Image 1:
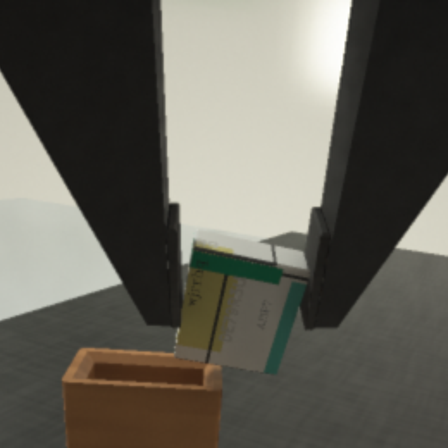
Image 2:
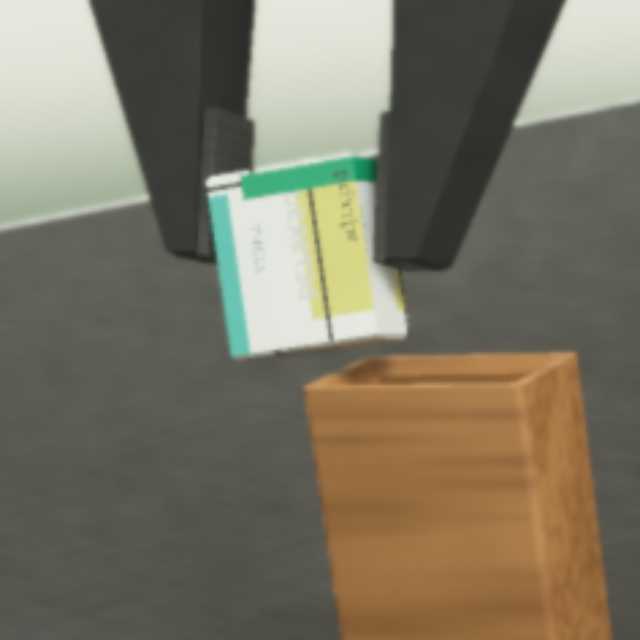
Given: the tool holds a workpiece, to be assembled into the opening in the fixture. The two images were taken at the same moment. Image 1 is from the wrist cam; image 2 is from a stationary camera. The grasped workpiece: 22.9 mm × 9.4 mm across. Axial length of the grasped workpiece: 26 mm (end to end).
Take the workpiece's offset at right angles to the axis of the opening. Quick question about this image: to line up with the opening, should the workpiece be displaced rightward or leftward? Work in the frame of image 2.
It should be displaced rightward.
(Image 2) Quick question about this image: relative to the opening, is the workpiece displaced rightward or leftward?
It's displaced leftward.
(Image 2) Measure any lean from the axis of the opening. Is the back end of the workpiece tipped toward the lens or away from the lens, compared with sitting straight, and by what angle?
Away from the lens, 15°
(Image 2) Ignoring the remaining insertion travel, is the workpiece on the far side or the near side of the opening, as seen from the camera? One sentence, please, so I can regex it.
It is on the far side.
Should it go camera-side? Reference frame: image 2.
Yes.
